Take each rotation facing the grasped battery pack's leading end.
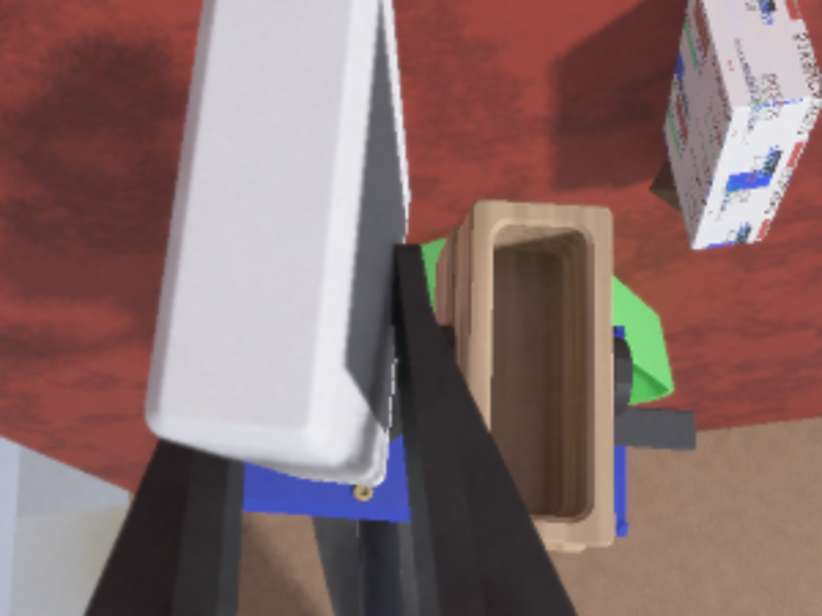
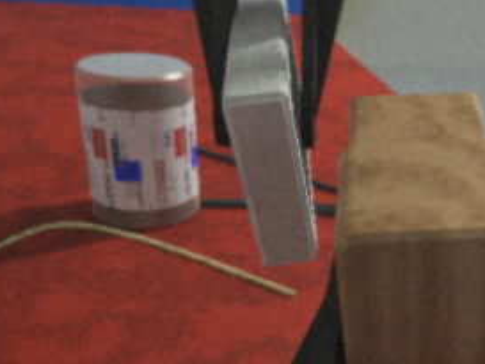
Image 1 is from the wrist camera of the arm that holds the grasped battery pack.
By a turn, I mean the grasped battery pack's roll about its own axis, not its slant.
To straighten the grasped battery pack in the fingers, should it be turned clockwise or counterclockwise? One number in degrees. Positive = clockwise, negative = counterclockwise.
7.0
